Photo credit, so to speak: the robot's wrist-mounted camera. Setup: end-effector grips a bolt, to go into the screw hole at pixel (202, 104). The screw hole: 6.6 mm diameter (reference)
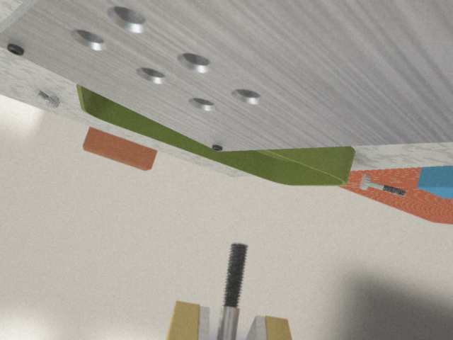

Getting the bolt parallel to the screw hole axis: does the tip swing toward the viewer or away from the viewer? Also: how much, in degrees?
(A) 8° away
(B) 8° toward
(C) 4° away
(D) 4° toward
B
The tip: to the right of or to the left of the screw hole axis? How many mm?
right, 20 mm
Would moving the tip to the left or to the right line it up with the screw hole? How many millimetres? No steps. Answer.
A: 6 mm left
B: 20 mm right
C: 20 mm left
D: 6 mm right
C
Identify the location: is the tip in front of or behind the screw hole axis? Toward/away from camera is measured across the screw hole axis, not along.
in front
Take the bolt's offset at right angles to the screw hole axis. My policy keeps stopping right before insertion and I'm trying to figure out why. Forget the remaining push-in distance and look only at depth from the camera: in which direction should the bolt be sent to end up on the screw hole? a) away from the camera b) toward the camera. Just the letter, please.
a
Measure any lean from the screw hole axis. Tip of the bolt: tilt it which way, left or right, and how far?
4° to the right
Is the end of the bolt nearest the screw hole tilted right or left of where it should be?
left
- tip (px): (239,244)
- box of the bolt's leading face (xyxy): [230, 242, 248, 246]
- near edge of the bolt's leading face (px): (240,242)
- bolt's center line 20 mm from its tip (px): (228,322)
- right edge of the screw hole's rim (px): (213,107)
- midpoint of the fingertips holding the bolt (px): (226,327)
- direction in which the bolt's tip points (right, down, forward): [0.15, -0.93, 0.34]
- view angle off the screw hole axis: 70°
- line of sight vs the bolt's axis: 80°
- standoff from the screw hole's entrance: 38 mm
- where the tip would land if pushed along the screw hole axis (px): (268,115)
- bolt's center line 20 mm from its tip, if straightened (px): (222,320)
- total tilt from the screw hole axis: 9°
